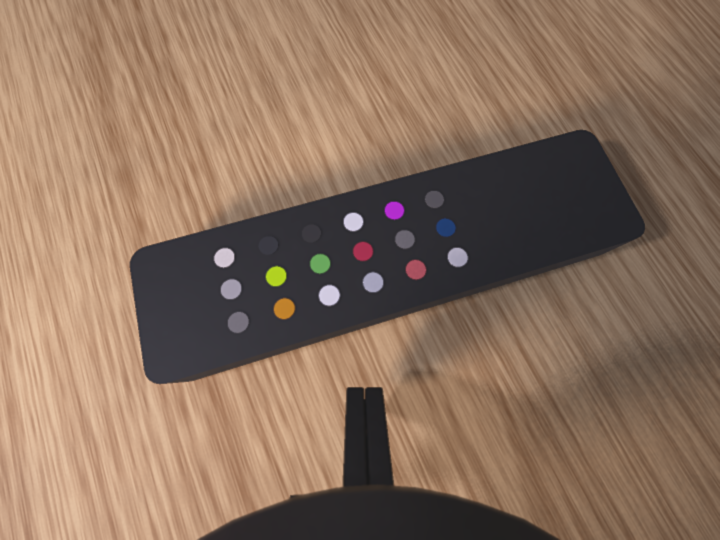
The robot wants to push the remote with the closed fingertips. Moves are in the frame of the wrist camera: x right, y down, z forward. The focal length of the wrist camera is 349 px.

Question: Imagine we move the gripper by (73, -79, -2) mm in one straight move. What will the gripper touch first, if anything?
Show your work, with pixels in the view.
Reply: Path of the gripper's tip: (364, 404) to (586, 167)
Height above the table: 14 mm to 39 mm
Nothing is in the way.
Answer: Nothing

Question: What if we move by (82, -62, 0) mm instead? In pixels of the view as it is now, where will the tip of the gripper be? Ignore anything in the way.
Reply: (608, 218)
